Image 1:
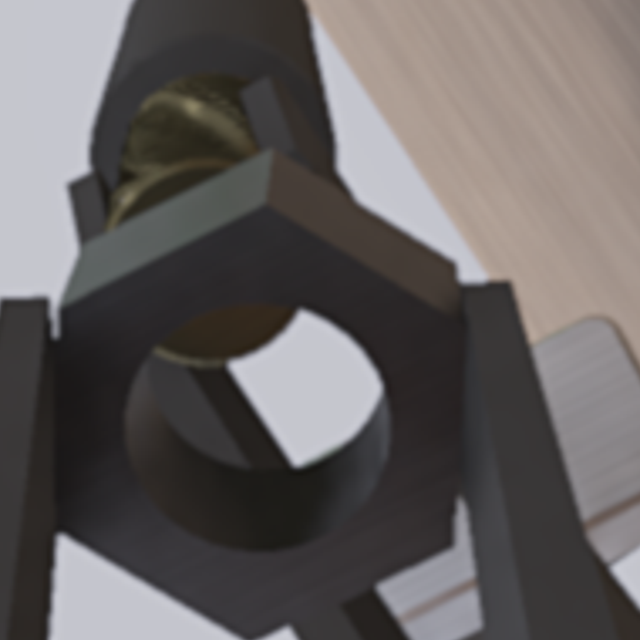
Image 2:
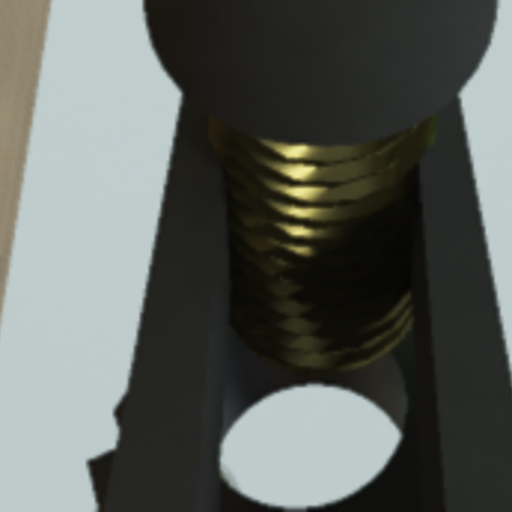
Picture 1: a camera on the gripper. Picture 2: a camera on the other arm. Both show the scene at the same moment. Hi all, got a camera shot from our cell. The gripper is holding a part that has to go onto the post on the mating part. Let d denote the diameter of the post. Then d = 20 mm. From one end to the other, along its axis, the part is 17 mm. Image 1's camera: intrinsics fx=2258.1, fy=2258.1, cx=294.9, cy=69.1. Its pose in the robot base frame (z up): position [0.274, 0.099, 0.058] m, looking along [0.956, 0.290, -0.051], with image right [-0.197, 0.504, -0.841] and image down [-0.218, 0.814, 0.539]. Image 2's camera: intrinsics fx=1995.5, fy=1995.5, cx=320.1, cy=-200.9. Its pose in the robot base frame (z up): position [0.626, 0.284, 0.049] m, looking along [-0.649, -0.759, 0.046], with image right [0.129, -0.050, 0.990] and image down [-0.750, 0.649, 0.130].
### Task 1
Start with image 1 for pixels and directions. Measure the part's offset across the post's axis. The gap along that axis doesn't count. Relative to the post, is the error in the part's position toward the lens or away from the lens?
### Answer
Away from the lens

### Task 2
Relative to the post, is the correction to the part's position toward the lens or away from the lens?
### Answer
Toward the lens

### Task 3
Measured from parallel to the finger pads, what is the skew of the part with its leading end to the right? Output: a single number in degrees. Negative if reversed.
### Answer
3
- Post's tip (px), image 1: [207, 264]
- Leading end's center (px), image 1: [265, 356]
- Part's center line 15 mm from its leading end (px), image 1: [258, 420]
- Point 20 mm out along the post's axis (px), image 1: [204, 328]
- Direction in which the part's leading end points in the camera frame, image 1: [0.02, -0.22, 0.98]
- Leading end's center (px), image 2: [300, 404]
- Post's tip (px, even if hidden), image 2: [320, 285]
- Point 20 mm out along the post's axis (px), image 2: [320, 379]
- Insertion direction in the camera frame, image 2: [0.00, -0.67, -0.74]
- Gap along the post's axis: 11 mm
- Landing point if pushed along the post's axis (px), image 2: [299, 353]
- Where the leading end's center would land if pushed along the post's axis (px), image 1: [263, 320]
